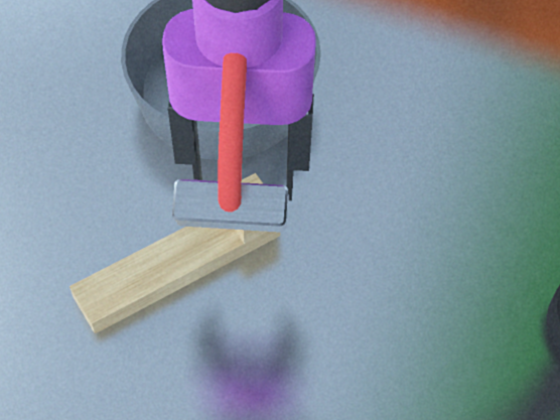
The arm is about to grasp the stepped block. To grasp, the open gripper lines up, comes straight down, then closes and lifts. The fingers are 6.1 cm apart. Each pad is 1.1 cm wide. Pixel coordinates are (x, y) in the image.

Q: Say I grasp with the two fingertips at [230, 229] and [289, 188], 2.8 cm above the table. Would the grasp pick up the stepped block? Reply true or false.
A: true
